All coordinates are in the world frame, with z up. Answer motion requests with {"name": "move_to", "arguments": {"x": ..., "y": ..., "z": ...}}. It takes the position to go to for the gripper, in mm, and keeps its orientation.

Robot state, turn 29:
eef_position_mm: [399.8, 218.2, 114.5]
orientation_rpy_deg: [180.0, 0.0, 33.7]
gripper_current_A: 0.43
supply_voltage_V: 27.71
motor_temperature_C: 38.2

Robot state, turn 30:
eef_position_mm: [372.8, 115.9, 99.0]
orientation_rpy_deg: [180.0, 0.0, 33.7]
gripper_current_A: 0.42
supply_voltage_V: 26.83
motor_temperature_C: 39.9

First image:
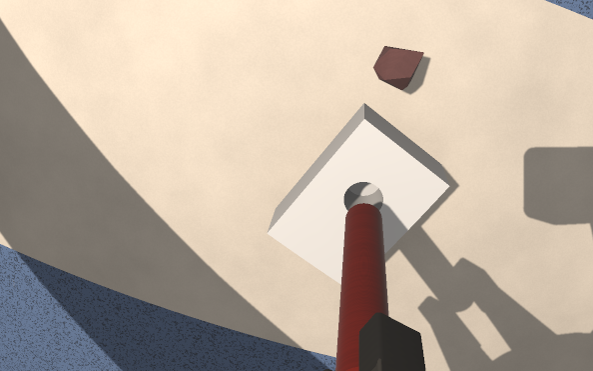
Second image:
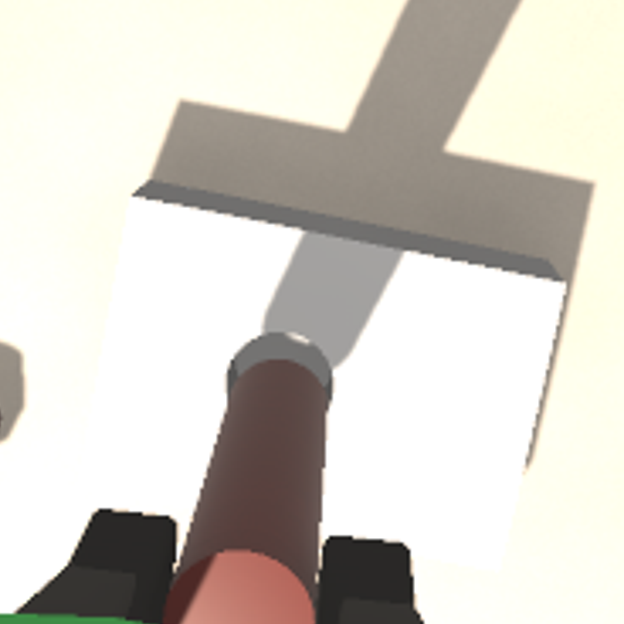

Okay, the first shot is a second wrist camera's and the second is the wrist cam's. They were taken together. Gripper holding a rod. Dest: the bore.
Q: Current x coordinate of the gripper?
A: 372.8

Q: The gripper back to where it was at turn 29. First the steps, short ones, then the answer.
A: Now at [372.8, 115.9, 99.0]
Move by [27.0, 102.3, 15.5]
x: 372.8 + 27.0 = 399.8
y: 115.9 + 102.3 = 218.2
z: 99.0 + 15.5 = 114.5
=> {"name": "move_to", "arguments": {"x": 399.8, "y": 218.2, "z": 114.5}}

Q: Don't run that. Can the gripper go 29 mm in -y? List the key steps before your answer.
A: Now at [372.8, 115.9, 99.0]
Move by [0.0, -29.0, 0.0]
x: 372.8 + 0.0 = 372.8
y: 115.9 - 29.0 = 86.9
z: 99.0 + 0.0 = 99.0
=> {"name": "move_to", "arguments": {"x": 372.8, "y": 86.9, "z": 99.0}}
